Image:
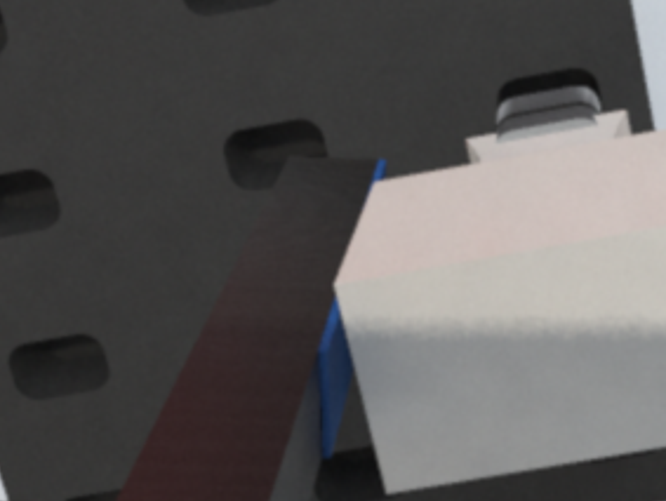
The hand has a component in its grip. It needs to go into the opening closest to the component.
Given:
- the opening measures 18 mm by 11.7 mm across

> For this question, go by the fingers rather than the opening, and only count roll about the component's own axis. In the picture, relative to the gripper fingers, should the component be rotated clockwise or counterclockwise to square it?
It should be rotated clockwise.
